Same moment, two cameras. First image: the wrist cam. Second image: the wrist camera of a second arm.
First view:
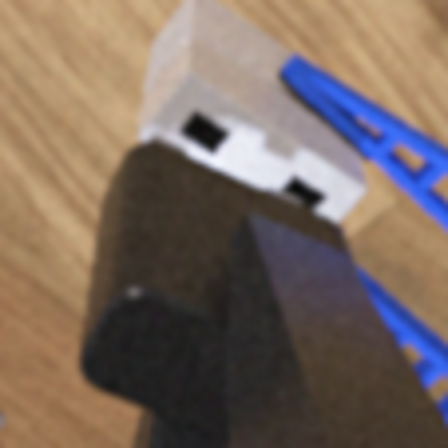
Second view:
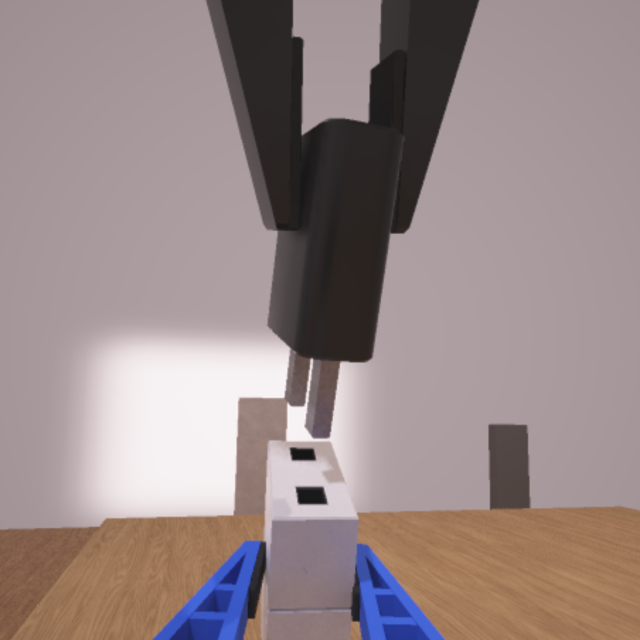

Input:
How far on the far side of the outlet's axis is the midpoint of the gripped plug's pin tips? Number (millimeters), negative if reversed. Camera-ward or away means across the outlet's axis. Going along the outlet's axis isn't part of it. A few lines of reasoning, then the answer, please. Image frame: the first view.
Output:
The first view: tip at (221, 175), outlet at (253, 165)
The second view: tip at (304, 417), outlet at (306, 472)
Let g be the gap along the axis, d the offset away from the first view's camera, and s the offset to the right in the first view
s ≈ -5.7 mm
In the first view it looks 1.5 mm out along the axis: 0.47 g + 0.88 d + 0.03 s = 1.5
In the second view it looks 12.3 mm out along the axis: 0.92 g - 0.27 d - 0.29 s = 12.3
Solving: g = 10.5 mm, d = -3.7 mm
Final answer: -3.7
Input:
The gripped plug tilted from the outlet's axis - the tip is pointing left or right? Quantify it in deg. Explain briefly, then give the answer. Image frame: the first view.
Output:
Tip at (221, 175)
30 mm back along its center line: (228, 261)
If it were straight, that would be at (221, 272)
The difference has a component of 7.6 px right
At about 6.78 px/mm, that's 7.6 / 6.78 = 1.1 mm
Its tail end leans asin(1.1 / 30) = 2° that way, so its tip points left
Final answer: 2 degrees left
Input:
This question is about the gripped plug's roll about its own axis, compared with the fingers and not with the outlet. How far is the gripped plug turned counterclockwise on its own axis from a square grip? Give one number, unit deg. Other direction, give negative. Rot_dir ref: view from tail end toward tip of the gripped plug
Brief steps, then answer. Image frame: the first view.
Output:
Across its tip, its midline runs from (147, 141) to (294, 207)
Square in the fingers, that would run from (147, 141) to (294, 207)
So it's rolled about 0°
Final answer: 0
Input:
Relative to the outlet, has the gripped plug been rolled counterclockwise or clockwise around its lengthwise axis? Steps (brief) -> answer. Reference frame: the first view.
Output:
Across its tip, its midline runs from (147, 141) to (294, 207)
Matched to the outlet, that would run from (154, 131) to (287, 217)
So it's rolled about 9° counterclockwise
Final answer: counterclockwise
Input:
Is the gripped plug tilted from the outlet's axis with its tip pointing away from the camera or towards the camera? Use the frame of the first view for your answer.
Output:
away
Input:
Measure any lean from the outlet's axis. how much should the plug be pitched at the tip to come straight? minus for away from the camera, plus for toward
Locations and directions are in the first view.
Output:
+4°
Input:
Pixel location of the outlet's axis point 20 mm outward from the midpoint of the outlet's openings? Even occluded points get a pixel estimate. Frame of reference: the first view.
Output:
(256, 222)
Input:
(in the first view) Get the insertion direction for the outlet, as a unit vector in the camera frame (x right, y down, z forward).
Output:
[-0.02, -0.31, 0.95]
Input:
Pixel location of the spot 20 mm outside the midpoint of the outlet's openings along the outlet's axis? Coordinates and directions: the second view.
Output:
(311, 385)
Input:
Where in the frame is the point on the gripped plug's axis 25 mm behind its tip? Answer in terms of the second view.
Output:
(318, 310)
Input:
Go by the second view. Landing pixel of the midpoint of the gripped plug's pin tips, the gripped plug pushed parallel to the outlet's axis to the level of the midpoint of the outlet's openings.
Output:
(302, 460)
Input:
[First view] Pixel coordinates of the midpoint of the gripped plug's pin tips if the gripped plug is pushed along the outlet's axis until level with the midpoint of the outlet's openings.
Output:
(222, 147)
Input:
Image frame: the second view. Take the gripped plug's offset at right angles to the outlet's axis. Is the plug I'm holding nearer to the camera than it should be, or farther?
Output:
It's farther than it should be.
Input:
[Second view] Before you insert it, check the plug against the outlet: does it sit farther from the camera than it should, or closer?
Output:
Farther
